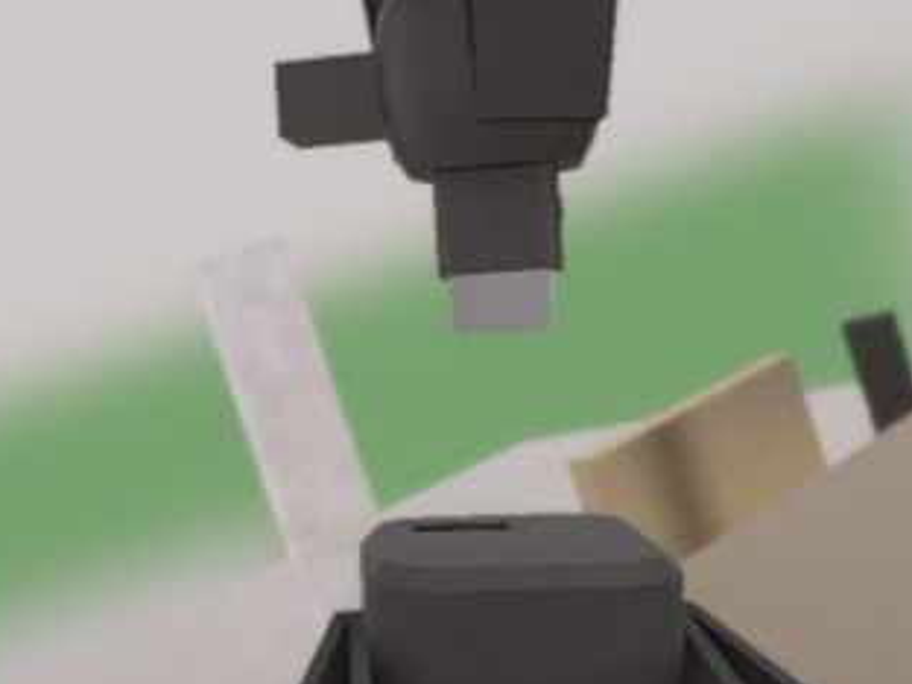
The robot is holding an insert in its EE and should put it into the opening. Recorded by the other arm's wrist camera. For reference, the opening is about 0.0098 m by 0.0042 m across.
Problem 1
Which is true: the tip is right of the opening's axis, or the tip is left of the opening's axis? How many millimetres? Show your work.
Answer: Tip at (504, 330), opening at (462, 527)
Gap along the axis ≈ 19.5 mm
Pushed straight in, it lands at (507, 526)
Its miss has a component of 45.1 px right
Scale that way ≈ 10.11 px/mm
Offset = 45.1 / 10.11 = 4.5 mm
Answer: 4.5 mm right

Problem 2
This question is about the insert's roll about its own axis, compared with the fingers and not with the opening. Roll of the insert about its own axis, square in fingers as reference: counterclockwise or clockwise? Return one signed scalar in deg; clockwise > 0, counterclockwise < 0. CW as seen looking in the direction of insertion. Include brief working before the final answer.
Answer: Across its tip, its midline runs from (458, 333) to (551, 327)
Square in the fingers, that would run from (461, 332) to (546, 328)
So it's rolled about 31° clockwise
Answer: 31

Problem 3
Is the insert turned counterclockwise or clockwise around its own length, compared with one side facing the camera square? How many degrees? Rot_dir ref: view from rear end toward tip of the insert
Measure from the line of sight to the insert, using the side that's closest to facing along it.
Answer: 7° clockwise

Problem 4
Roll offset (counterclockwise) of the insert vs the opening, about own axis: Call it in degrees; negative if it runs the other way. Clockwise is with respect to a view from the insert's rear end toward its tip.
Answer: -14

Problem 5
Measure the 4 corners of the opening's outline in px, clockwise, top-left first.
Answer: (411, 524), (508, 522), (514, 529), (414, 532)

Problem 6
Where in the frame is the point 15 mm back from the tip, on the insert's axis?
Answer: (495, 178)

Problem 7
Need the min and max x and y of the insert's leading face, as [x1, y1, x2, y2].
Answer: [455, 326, 552, 334]

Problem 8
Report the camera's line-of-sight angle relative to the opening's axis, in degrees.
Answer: 80
